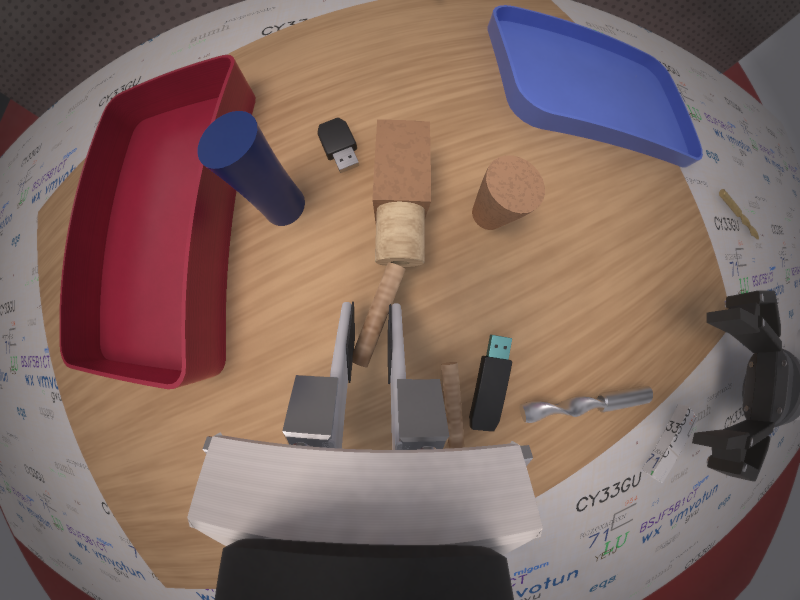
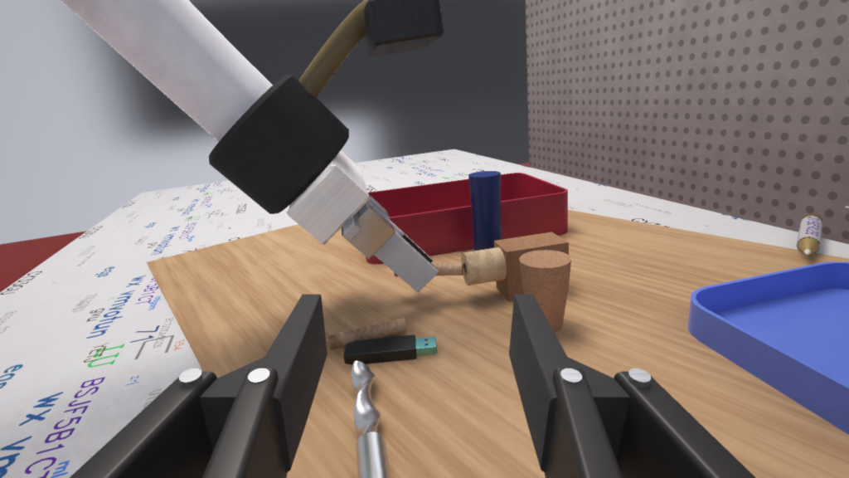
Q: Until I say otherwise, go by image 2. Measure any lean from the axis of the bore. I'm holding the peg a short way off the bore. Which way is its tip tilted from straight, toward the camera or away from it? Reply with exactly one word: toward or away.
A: toward
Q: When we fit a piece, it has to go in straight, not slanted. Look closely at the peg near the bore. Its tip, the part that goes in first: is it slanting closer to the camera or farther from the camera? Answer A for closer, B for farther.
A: A
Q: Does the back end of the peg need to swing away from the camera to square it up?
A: No
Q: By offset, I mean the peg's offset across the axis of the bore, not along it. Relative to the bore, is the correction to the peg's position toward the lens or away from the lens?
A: Toward the lens
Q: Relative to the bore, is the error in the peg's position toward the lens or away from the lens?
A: Away from the lens
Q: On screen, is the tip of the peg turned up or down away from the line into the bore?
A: down
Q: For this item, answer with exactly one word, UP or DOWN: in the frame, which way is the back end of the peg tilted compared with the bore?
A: UP
